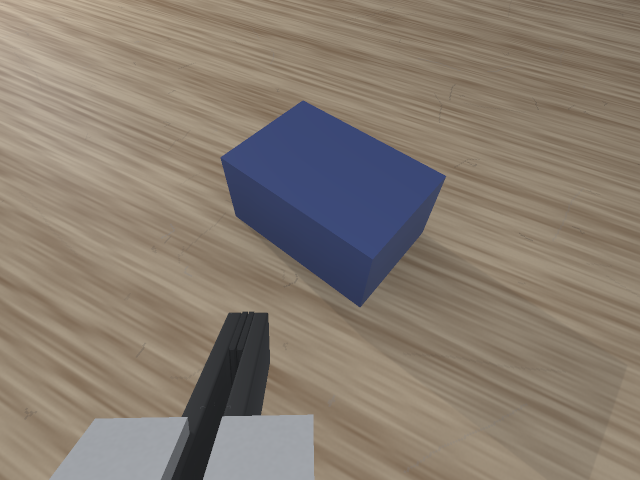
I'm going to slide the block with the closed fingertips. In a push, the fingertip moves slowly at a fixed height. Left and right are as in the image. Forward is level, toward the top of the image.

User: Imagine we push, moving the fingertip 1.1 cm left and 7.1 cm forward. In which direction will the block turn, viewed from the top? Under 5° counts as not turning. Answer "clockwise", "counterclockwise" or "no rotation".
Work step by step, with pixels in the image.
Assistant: The push goes from [250, 336] to [241, 152].
In the image, it goes mostly up.
The center of mass is at [329, 198]. Projected to the push's height, it's at [331, 177].
The push's line passes left of the center of mass.
Pushing up, left of the center of mass, turns it clockwise.
Answer: clockwise

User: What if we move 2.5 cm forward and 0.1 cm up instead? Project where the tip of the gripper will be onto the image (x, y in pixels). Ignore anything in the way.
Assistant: [258, 256]

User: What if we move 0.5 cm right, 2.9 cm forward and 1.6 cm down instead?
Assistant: [281, 273]

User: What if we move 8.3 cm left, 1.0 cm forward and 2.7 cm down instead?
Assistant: [12, 334]

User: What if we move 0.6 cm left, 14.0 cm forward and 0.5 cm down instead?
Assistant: [269, 62]

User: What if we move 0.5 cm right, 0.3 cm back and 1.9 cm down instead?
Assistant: [274, 369]

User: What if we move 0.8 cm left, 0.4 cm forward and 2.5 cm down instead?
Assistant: [235, 351]
